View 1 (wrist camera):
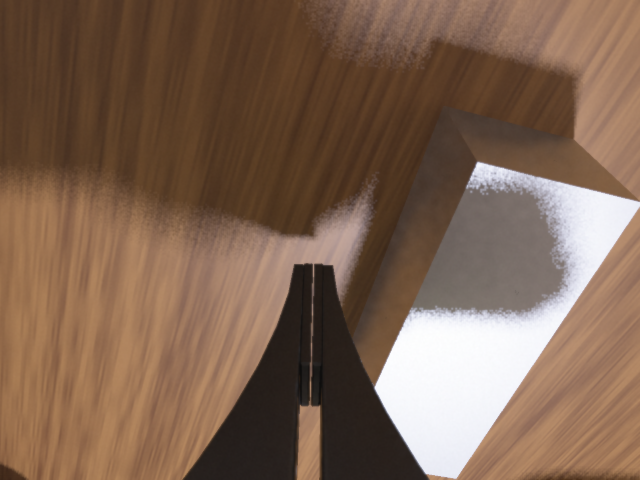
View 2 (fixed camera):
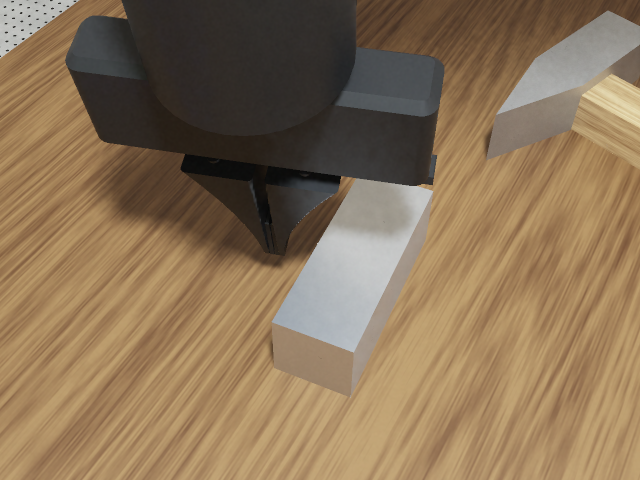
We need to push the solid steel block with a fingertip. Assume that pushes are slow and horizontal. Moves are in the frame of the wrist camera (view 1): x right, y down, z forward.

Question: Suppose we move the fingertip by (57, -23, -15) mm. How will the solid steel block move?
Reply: It slides, and turns clockwise by about 35° (seen from above).

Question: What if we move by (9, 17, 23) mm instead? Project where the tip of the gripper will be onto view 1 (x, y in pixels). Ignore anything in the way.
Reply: (344, 339)

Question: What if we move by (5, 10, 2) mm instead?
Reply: (334, 327)

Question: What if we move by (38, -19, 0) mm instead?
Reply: (469, 207)

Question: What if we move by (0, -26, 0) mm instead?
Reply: (313, 178)

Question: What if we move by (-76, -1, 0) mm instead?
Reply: (4, 282)

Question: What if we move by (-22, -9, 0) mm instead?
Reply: (223, 250)
